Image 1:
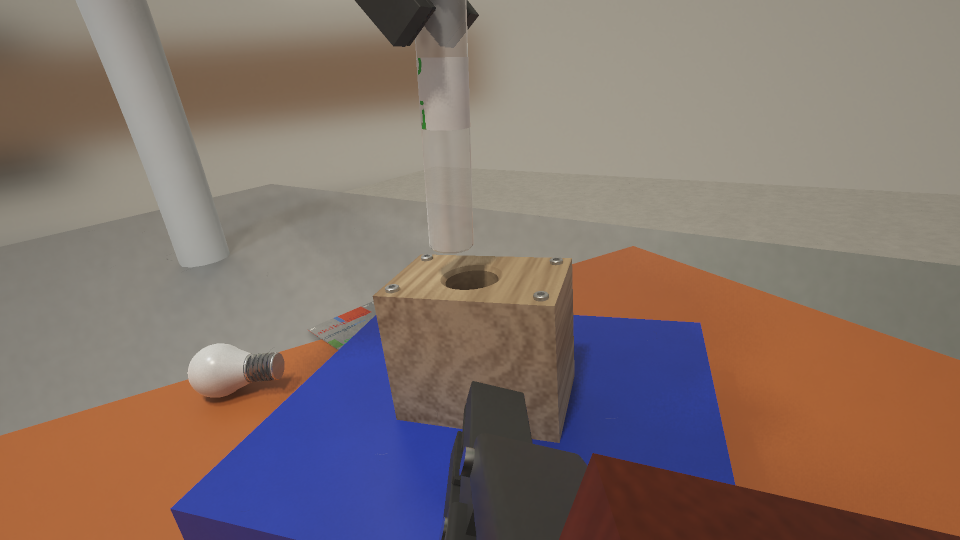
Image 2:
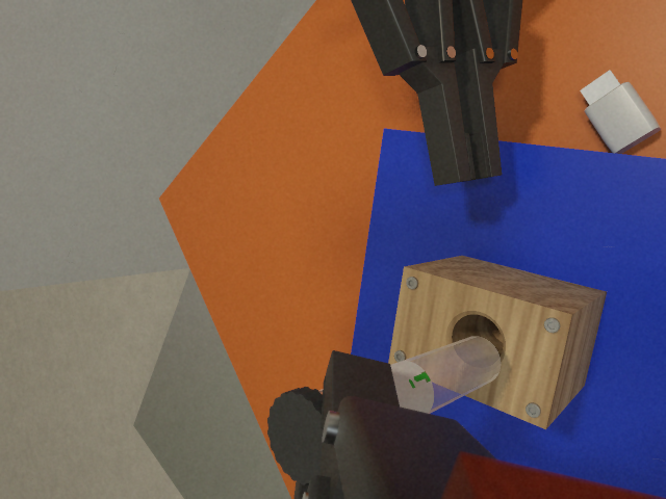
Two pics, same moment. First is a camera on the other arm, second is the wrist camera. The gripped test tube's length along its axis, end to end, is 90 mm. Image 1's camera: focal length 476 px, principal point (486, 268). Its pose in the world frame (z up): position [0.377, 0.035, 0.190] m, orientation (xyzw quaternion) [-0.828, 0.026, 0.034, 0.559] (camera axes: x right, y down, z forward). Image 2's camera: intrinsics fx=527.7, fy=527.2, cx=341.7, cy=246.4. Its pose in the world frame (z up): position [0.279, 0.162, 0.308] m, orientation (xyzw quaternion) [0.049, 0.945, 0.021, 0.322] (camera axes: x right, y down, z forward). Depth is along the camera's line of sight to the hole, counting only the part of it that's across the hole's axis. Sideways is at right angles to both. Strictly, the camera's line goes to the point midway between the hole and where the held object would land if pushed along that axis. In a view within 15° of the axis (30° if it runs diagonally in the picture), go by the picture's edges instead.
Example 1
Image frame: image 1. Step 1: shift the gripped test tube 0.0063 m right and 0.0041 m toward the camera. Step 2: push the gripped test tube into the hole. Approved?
No. Tilt the gripped test tube's tail end 4° left and 2° away from the camera, pivoting on its tip. Then make that move, and push it straight in.
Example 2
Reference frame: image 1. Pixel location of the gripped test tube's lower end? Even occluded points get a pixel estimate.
(451, 246)
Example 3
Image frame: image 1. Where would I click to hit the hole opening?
(471, 276)
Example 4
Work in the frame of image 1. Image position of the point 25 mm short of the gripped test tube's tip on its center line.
(448, 182)
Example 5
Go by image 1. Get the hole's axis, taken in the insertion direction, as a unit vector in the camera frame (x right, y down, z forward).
[0.09, 0.92, 0.37]
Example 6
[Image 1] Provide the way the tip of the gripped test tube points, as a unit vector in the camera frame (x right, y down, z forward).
[0.02, 0.92, 0.40]
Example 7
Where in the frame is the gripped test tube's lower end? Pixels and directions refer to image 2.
(479, 359)
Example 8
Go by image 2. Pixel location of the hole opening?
(474, 342)
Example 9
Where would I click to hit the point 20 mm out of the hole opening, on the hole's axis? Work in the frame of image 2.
(451, 354)
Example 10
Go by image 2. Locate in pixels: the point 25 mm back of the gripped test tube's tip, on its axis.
(443, 374)
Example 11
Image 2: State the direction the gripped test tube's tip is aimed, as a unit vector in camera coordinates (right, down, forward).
[0.66, -0.04, 0.75]
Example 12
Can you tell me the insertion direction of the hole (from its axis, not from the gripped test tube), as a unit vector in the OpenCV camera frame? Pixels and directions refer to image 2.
[0.61, -0.07, 0.79]
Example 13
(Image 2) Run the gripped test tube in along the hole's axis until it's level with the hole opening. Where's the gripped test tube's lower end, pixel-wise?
(492, 351)
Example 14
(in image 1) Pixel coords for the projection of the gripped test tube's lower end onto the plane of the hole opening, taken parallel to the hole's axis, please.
(455, 274)
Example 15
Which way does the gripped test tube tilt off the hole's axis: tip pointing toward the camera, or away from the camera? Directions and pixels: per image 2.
Toward
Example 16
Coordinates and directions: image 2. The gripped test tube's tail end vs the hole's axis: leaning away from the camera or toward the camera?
Away
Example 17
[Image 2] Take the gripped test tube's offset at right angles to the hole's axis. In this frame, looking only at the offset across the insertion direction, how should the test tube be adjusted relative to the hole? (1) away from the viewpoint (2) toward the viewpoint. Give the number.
1
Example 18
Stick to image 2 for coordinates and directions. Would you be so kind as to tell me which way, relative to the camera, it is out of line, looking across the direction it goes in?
Toward the camera
